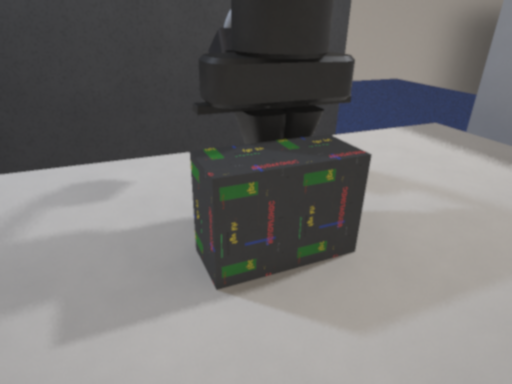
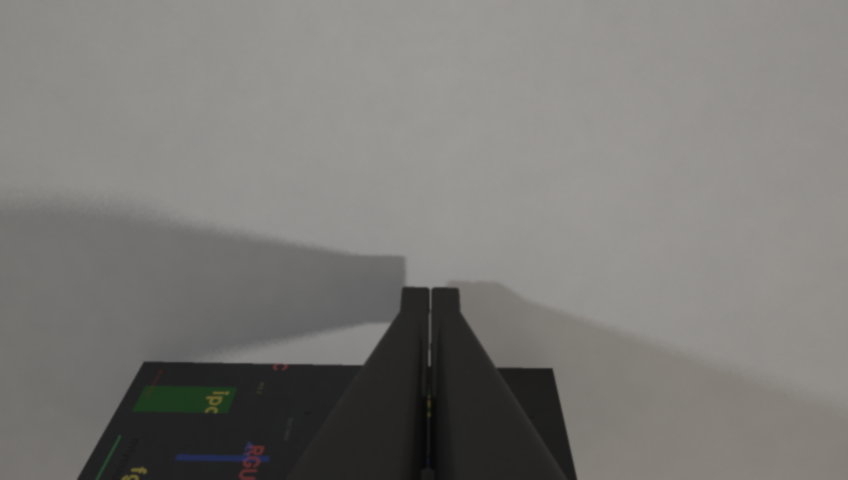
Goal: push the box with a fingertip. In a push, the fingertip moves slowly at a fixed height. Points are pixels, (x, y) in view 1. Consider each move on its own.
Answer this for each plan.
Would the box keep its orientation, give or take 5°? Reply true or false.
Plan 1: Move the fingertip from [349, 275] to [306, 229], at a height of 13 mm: false
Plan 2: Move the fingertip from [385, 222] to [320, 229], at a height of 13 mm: true
